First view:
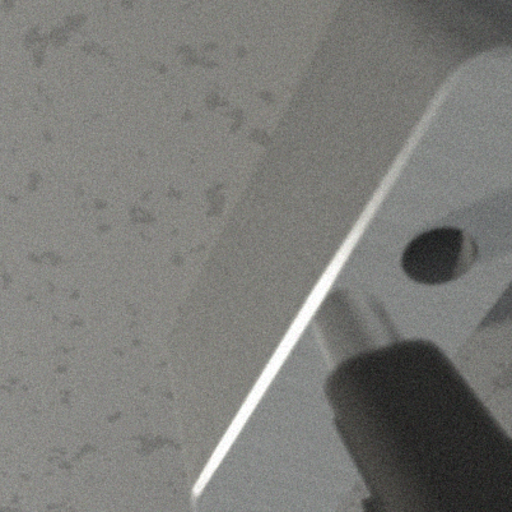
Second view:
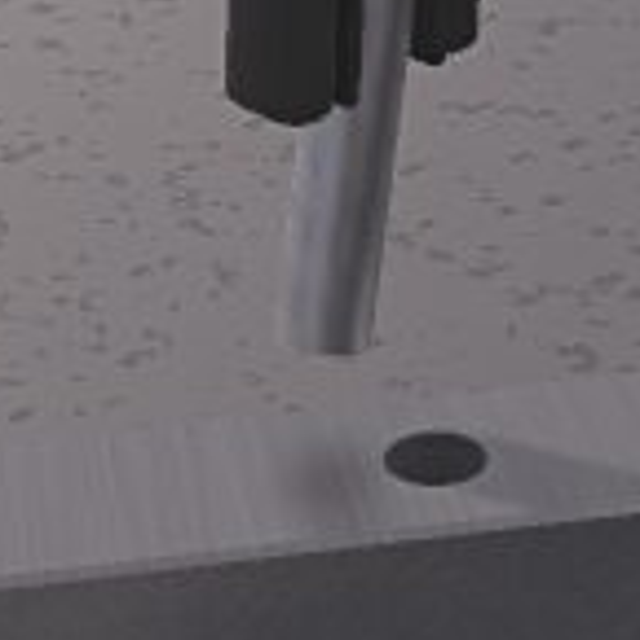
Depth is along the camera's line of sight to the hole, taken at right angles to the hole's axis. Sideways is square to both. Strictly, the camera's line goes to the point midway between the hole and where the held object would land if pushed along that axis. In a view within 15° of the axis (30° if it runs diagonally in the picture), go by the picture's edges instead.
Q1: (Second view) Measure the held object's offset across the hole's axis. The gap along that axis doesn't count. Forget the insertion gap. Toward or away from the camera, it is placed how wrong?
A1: Too far away from the camera

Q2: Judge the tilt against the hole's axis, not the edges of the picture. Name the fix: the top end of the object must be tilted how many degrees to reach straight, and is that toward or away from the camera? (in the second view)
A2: 12 degrees toward the camera

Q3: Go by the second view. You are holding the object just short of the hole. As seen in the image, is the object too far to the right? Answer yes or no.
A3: No

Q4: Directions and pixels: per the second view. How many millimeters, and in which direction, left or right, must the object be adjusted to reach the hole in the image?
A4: 9.3 mm, right

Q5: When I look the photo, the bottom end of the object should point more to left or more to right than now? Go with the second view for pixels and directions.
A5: right

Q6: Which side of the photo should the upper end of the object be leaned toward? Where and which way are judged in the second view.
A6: The left.

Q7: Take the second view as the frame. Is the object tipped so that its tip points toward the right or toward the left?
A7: Its tip points toward the left.
